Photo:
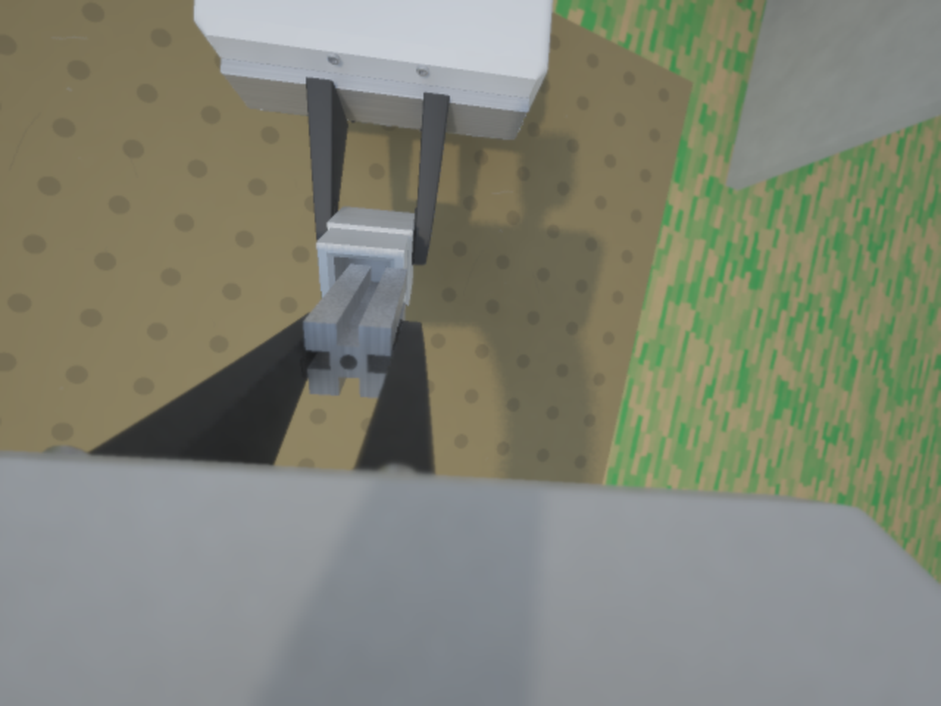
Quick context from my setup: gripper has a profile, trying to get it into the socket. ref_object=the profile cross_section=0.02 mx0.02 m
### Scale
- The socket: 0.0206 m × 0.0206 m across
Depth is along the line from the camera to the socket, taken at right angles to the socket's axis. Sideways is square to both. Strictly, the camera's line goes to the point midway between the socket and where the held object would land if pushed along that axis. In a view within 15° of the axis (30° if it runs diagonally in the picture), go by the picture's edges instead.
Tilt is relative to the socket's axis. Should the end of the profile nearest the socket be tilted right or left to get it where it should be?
left
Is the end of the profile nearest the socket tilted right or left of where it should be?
right
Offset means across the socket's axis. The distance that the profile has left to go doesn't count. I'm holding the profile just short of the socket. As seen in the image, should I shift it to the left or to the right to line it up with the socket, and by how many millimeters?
To the left, 6.5 mm
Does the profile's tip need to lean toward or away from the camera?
It needs to lean toward the camera.
